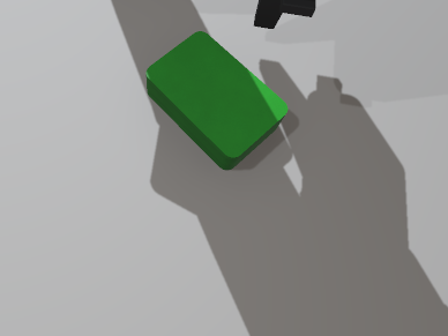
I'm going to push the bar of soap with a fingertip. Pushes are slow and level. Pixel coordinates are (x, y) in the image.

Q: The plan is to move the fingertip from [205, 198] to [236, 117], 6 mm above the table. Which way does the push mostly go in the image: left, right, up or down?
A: up

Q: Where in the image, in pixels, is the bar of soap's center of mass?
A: [213, 98]

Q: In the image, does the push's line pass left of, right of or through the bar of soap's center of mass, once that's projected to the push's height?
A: Right of it

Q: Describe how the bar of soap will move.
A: It slides, and turns counterclockwise by about 30° (seen from above).
